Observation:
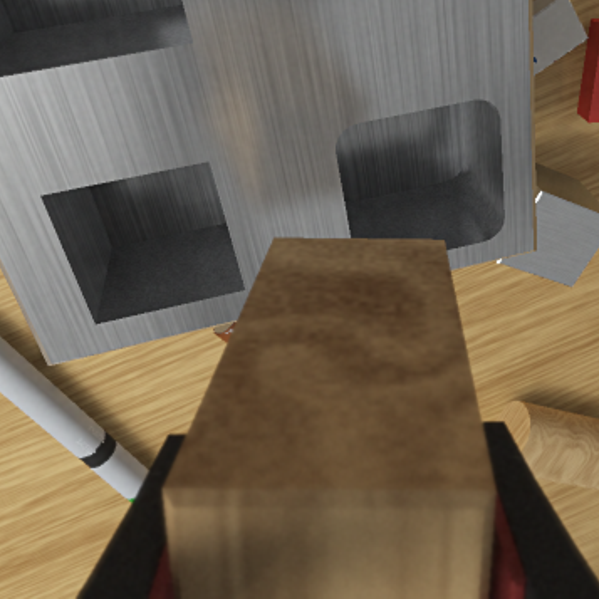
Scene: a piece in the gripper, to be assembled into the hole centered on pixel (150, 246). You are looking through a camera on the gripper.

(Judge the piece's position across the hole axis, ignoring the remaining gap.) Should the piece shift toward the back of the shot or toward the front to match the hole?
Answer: Toward the back
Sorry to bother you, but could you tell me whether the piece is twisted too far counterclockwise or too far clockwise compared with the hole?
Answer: Clockwise
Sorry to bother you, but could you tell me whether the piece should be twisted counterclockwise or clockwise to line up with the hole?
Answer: Counterclockwise
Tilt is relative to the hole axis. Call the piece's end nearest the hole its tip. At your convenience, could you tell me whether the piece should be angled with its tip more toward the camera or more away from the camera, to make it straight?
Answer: Toward
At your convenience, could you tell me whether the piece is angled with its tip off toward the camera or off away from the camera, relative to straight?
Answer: Away
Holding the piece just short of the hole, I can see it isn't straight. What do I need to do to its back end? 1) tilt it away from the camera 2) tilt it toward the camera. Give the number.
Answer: 1
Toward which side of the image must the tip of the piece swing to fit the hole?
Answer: Left
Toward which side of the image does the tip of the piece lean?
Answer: Right
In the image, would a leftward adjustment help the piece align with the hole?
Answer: Yes
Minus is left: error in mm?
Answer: 42.6 mm
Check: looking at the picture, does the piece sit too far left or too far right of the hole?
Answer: Too far right
